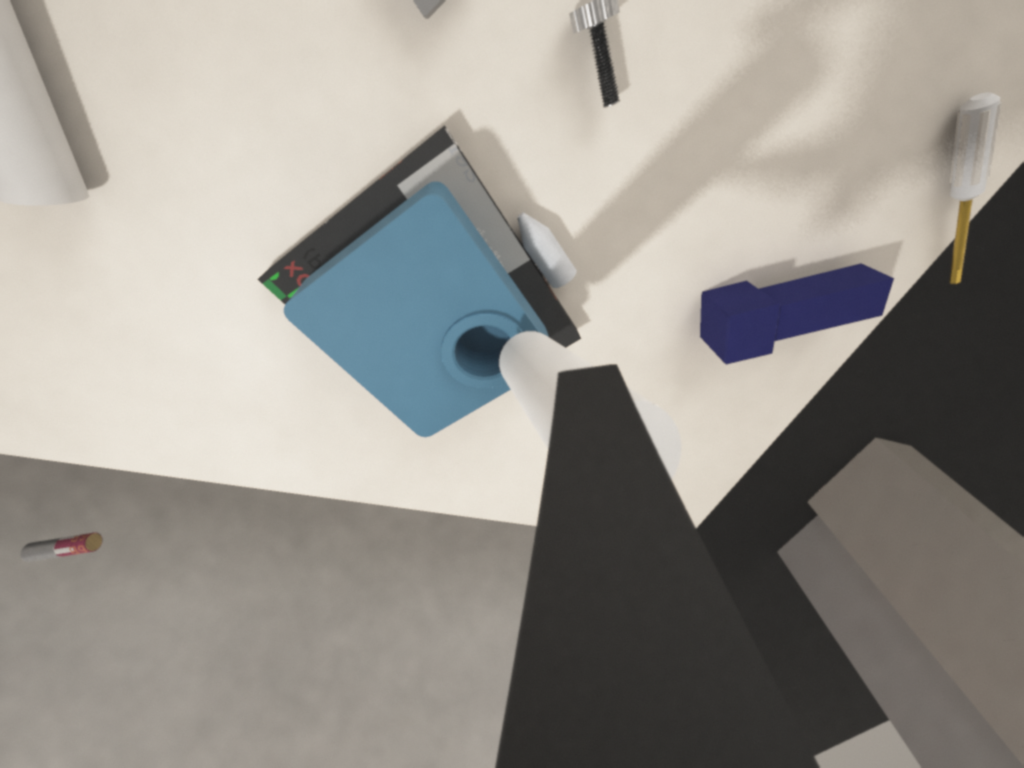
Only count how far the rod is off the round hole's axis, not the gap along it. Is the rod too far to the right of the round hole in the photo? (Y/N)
Y
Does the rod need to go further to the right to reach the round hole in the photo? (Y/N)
N
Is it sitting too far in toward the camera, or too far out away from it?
Too far in toward the camera
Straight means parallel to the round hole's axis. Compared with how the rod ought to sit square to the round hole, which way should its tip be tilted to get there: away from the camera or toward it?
Toward it
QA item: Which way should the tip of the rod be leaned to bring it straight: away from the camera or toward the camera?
The tip should be leaned 19° toward the camera.
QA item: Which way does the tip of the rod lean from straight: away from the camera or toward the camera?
The tip leans 19° away from the camera.
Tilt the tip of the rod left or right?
Right
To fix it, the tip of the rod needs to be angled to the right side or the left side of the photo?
It needs to be angled to the right side.
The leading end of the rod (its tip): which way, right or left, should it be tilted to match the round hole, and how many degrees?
Right, 7°
